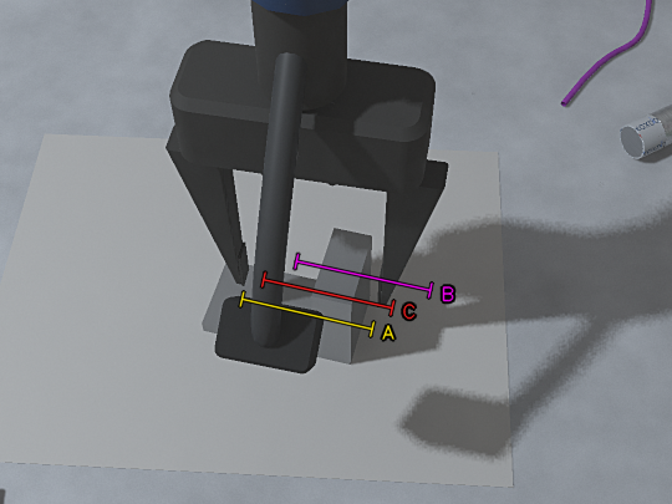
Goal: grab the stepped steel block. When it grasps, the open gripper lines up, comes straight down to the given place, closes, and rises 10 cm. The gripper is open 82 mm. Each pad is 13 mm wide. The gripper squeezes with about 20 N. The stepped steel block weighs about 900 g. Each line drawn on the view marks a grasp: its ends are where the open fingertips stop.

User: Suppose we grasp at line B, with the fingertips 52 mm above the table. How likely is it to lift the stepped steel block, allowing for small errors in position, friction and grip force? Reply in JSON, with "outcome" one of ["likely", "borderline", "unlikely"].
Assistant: {"outcome": "likely"}
